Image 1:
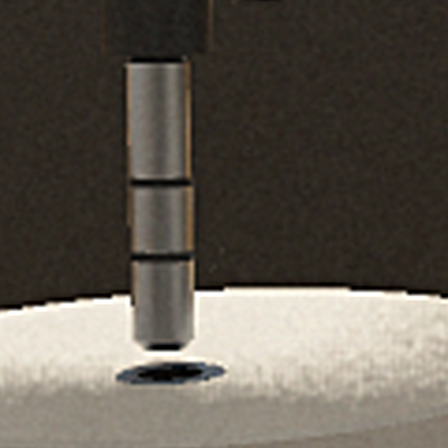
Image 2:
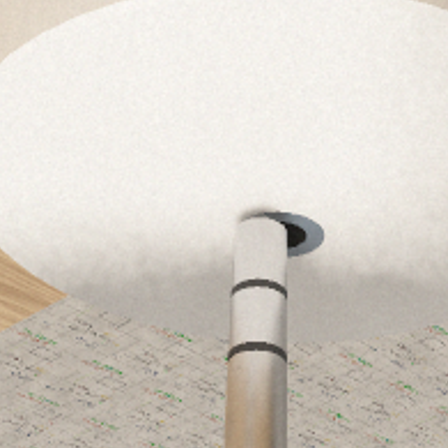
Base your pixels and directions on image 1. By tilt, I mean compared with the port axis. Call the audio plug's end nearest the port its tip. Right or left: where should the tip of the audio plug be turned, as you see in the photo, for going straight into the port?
right
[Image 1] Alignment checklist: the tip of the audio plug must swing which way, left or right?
right
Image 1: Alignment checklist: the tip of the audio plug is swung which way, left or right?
left
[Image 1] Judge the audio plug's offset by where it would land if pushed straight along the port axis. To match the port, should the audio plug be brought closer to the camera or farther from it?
Closer
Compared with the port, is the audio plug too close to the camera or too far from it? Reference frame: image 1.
Too far
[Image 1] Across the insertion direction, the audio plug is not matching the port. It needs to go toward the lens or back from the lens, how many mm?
Toward the lens, 5.1 mm.
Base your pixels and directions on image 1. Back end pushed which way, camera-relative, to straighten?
Toward the camera.
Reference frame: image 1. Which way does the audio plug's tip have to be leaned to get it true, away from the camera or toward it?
Away
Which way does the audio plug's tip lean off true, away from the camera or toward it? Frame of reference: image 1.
Toward
